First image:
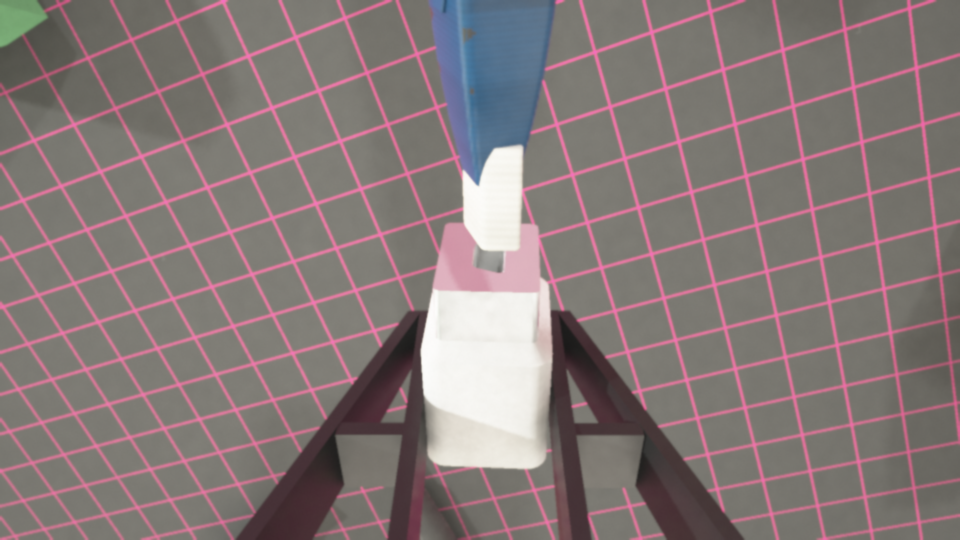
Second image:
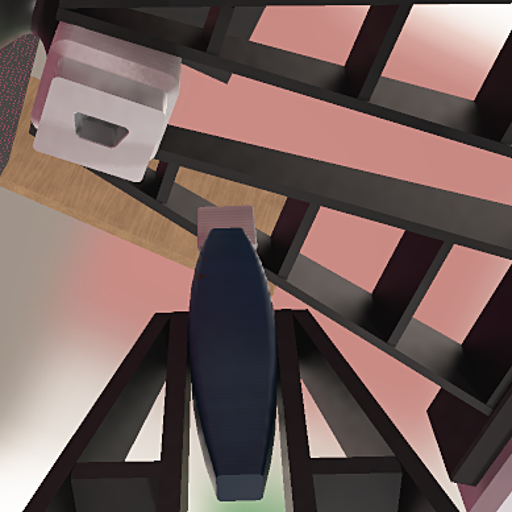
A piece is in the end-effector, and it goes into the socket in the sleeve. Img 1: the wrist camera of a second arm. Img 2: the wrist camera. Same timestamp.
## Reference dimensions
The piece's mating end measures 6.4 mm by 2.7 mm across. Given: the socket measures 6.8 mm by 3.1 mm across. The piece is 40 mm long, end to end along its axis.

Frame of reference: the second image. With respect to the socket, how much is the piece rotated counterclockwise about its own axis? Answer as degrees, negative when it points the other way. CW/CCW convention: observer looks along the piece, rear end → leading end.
22
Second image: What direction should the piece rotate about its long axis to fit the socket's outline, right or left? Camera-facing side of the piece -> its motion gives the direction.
Right
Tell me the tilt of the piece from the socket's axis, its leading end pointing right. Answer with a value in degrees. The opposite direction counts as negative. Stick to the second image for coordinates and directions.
-1
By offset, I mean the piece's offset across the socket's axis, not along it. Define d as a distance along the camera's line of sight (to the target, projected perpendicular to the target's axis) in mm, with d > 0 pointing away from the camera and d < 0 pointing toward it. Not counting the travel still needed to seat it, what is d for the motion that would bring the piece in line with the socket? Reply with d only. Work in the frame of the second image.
-3.4
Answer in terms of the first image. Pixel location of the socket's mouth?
(489, 255)
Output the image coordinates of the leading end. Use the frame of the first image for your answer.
(489, 234)
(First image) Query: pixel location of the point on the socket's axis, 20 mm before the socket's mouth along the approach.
(489, 61)
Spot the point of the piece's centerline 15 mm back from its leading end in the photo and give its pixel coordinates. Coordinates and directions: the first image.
(489, 31)
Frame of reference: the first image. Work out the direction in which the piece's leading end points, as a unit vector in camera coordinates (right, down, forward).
[0.01, 0.84, 0.54]
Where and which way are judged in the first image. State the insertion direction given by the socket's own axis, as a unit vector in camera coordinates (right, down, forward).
[0.01, 0.85, 0.53]
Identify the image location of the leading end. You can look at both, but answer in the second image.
(225, 215)
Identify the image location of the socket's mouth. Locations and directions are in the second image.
(98, 131)
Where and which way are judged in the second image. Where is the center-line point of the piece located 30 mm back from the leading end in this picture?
(235, 399)
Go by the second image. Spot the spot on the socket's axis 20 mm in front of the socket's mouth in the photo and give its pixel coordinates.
(79, 219)
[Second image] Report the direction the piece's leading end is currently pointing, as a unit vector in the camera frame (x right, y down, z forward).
[-0.01, -0.57, 0.82]
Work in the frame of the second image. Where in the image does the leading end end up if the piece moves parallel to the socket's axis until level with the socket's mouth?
(224, 167)
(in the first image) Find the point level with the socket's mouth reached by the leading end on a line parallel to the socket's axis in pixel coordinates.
(489, 350)
